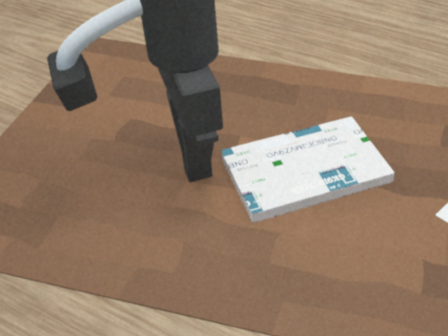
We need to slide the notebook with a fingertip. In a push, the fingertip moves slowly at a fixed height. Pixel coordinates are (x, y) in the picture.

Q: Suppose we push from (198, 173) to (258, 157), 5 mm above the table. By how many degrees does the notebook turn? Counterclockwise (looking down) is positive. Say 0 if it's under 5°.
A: -9
